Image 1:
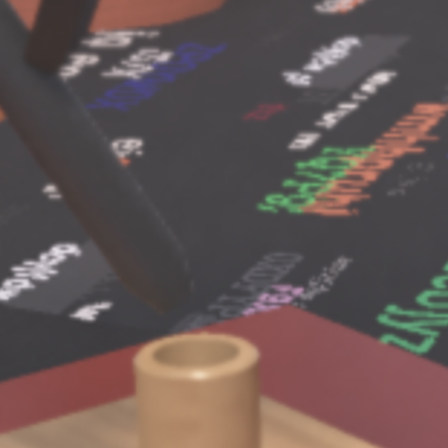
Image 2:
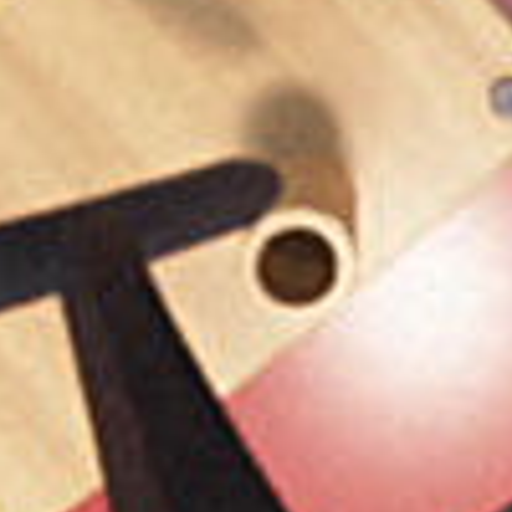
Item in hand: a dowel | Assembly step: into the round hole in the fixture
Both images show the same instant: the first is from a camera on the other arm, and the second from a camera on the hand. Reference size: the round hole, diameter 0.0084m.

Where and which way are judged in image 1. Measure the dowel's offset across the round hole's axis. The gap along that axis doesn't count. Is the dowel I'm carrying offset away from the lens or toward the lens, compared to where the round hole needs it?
It's offset away from the lens.
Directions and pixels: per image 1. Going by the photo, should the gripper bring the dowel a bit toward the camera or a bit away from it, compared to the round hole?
A bit toward the camera, 9 mm.
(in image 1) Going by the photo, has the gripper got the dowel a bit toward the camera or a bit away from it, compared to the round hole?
A bit away from the camera, 9 mm.
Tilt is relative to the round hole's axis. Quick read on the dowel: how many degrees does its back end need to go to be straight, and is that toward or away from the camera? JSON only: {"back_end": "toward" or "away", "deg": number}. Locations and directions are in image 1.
{"back_end": "toward", "deg": 7}
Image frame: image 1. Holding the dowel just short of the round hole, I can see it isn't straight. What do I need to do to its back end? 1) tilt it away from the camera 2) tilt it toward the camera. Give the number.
2
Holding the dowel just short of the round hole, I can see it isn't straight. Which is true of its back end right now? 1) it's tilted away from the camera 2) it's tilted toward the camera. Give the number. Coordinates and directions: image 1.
1
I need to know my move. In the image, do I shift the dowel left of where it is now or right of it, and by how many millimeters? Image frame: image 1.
Right of it, 2 mm
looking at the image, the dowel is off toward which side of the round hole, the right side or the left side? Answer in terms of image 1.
the left side
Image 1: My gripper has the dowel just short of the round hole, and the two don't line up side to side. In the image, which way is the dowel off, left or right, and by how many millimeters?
Left, 2 mm
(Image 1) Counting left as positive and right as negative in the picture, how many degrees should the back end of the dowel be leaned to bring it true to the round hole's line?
-32°
